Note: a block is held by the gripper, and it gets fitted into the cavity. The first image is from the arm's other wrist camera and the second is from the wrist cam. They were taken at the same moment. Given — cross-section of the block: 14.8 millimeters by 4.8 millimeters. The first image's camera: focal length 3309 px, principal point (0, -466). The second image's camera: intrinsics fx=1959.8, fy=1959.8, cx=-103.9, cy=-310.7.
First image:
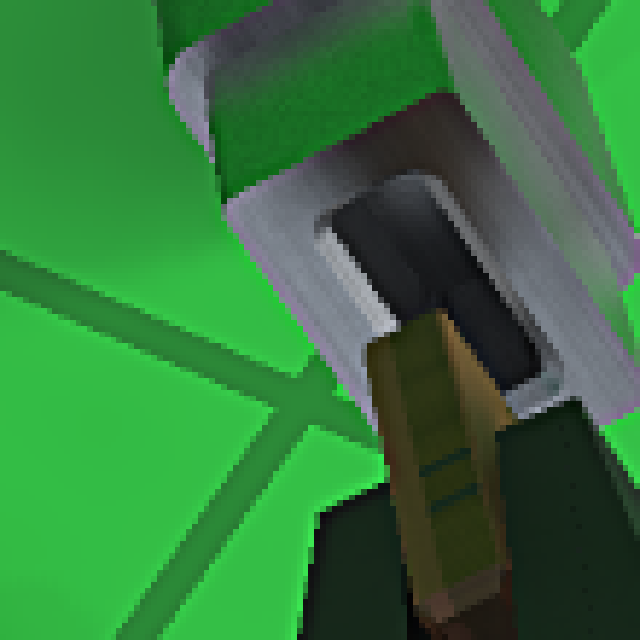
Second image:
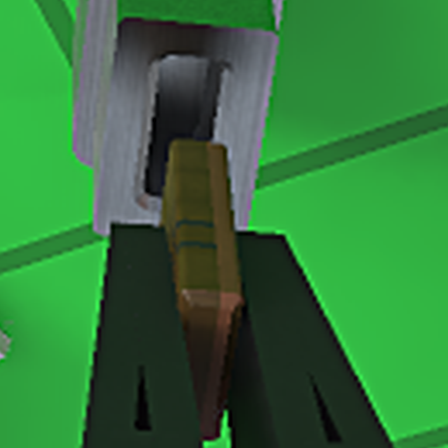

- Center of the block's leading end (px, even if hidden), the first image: (465, 416)
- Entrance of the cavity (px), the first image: (441, 304)
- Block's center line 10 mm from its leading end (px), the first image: (498, 550)
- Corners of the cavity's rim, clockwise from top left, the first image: (324, 226), (417, 177), (555, 380), (464, 426)
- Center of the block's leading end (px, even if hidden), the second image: (188, 205)
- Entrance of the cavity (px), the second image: (183, 136)
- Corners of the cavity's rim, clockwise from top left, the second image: (161, 60), (225, 67), (203, 208), (141, 202)
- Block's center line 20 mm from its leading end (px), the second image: (200, 372)
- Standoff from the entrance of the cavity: 9.4 mm
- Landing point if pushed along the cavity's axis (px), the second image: (183, 138)
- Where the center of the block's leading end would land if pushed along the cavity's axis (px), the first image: (437, 302)

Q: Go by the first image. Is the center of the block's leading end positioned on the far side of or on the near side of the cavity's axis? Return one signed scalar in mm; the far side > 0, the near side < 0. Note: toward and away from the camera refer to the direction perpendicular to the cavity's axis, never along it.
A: -0.2
